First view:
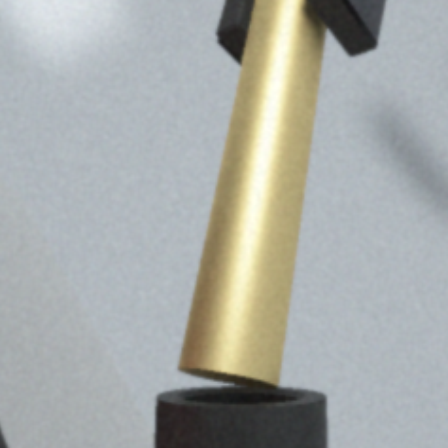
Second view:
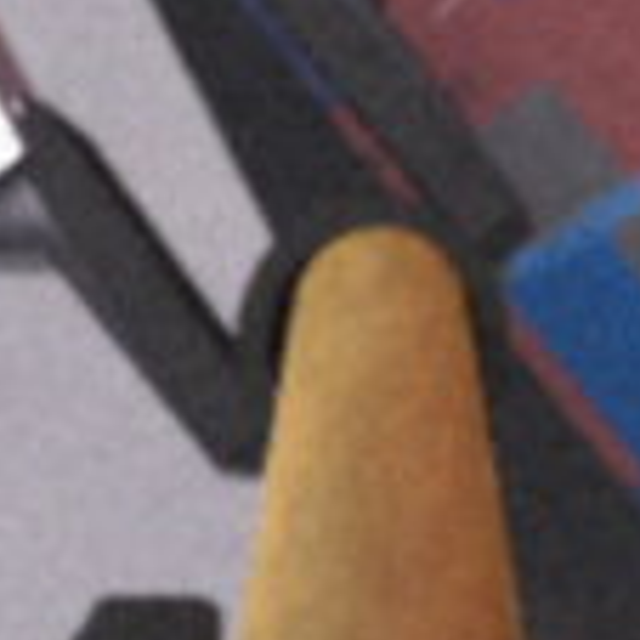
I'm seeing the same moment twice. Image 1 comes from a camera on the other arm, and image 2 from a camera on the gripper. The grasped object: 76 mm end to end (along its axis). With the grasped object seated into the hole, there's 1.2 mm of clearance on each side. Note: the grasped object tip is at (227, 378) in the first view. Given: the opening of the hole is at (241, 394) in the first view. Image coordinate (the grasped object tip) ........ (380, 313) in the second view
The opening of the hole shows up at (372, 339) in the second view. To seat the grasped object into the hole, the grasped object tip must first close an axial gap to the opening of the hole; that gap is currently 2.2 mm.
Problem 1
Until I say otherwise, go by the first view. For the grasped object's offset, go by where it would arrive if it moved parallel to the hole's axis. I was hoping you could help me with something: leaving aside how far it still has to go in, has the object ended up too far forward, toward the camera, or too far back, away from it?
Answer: forward

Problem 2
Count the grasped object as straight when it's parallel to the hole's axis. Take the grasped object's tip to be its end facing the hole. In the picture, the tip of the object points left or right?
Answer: left

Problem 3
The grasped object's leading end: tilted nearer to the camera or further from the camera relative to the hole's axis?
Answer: Nearer

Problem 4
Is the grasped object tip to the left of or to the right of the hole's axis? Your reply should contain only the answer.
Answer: Left

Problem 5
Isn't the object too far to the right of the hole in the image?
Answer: No
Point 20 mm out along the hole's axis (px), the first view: (241, 246)
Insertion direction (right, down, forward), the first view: [0.00, 0.98, -0.22]
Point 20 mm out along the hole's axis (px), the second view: (372, 354)
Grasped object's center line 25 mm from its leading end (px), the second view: (379, 430)
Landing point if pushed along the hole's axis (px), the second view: (380, 312)
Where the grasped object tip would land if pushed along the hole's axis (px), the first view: (227, 395)
